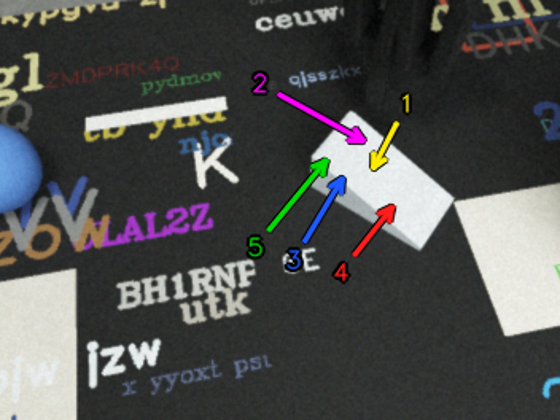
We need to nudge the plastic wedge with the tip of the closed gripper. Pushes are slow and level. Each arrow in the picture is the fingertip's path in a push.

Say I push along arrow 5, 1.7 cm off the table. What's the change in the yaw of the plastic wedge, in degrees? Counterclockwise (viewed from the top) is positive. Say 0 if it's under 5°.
-21
